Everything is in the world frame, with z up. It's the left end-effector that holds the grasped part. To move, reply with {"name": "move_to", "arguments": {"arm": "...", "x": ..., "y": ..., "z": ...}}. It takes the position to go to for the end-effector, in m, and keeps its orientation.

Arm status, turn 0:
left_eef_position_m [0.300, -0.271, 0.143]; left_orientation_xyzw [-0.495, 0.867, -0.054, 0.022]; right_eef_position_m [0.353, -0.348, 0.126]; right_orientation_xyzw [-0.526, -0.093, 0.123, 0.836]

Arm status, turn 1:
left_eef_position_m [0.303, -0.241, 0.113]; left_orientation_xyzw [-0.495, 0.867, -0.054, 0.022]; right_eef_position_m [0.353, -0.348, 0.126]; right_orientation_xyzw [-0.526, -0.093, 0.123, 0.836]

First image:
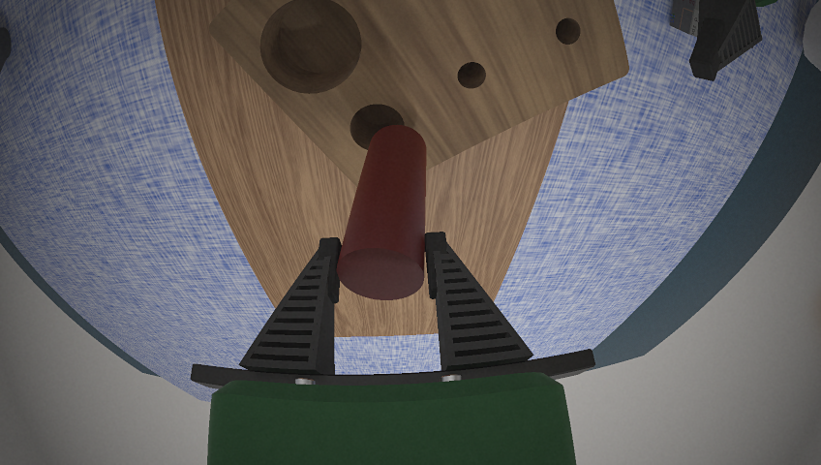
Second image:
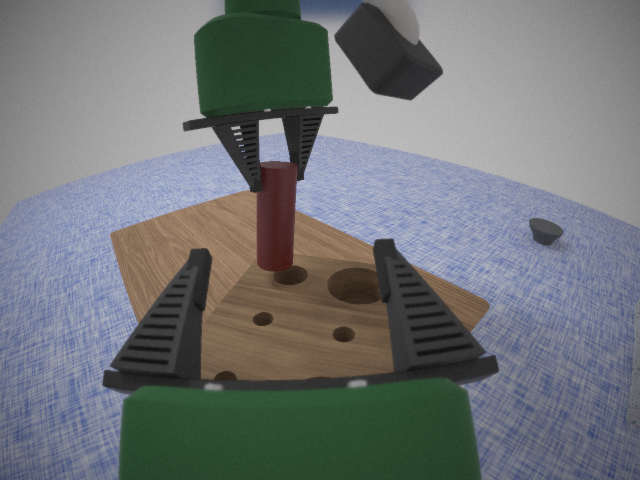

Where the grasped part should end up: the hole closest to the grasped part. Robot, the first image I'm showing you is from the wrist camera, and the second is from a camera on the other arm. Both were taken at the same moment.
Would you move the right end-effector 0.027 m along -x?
{"name": "move_to", "arguments": {"arm": "right", "x": 0.326, "y": -0.348, "z": 0.126}}
